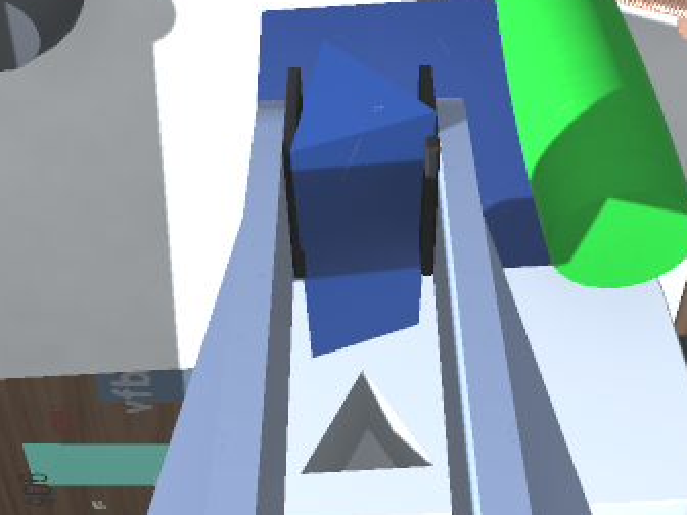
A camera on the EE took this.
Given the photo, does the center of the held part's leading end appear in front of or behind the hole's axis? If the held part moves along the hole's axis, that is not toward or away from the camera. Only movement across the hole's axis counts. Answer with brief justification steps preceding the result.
Tip at (355, 313), hole at (365, 434)
Gap along the axis ≈ 21.3 mm
Pushed straight in, it lands at (362, 384)
Its miss has a component of 49.9 px away from the viewer
Scale that way ≈ 5.13 px/mm
Offset = 49.9 / 5.13 = 9.7 mm
=> Behind
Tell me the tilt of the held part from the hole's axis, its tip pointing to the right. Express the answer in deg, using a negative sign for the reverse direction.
-2
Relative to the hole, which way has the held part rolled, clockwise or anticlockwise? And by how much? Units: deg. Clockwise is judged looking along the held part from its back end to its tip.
Anticlockwise, 16 deg
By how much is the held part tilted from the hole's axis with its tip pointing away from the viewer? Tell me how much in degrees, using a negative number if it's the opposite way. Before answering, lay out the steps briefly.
If it were straight, the held part would be seen about 36° from end-on
It's seen about 27° from end-on
Its back end leans 36 - 27 = 9° toward the viewer, so its tip points away from the viewer
=> 9
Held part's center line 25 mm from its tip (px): (353, 232)
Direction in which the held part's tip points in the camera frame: [0.01, 0.61, 0.79]
